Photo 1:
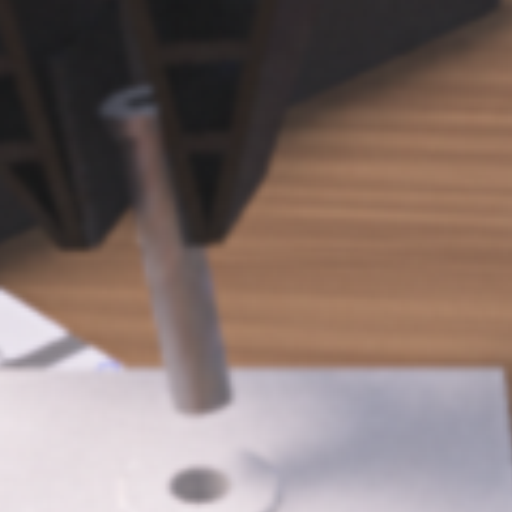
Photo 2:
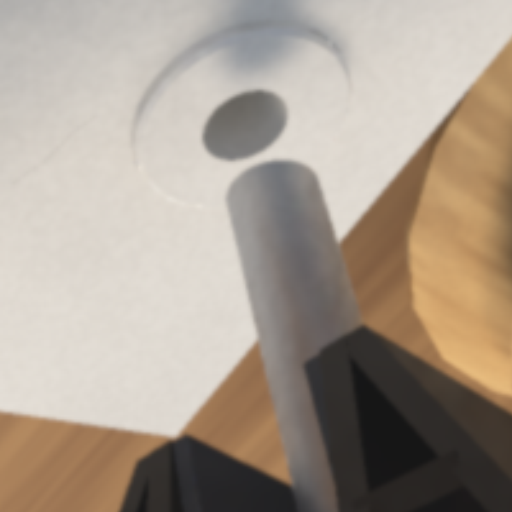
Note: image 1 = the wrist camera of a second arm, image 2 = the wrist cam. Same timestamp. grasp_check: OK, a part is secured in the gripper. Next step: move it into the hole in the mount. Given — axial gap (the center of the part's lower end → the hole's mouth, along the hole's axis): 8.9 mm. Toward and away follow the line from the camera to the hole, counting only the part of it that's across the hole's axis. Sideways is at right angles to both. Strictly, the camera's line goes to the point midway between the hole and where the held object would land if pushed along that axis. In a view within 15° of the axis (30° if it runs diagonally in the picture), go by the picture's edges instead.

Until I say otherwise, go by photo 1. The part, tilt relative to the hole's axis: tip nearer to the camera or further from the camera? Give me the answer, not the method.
nearer

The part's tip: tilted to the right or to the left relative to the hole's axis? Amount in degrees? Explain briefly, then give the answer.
Tip at (203, 401)
30 mm back along its center line: (148, 118)
If it were straight, that would be at (191, 133)
The difference has a component of 42.7 px to the left
At about 10.74 px/mm, that's 42.7 / 10.74 = 4.0 mm
Its rear end leans asin(4.0 / 30) = 8° that way, so its tip points to the right
Answer: 8 deg right

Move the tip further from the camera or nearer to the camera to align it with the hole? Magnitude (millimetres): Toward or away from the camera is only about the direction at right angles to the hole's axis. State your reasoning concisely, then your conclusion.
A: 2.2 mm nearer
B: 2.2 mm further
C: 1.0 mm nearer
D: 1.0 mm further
Photo 1: tip at (203, 401), hole at (199, 485)
Photo 2: tip at (272, 192), hole at (245, 126)
Let g be the gap along the axis, d the offset away from photo 1's camera, and s the offset to the right in photo 1
s ≈ 0.7 mm
In photo 1 it looks 8.5 mm out along the axis: 0.8 g + 0.59 d = 8.5
In photo 2 it looks 4.8 mm out along the axis: 0.71 g - 0.57 d - 0.42 s = 4.8
Solving: g = 9.0 mm, d = 2.2 mm
Answer: A

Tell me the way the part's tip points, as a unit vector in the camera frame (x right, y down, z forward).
[0.13, 0.84, 0.52]

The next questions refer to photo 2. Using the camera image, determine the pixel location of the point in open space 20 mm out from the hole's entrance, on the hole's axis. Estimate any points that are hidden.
(363, 320)

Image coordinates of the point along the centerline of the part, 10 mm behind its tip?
(303, 306)

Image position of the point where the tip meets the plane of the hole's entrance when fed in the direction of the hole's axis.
(225, 113)

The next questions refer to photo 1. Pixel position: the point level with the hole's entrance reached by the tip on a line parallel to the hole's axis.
(206, 472)
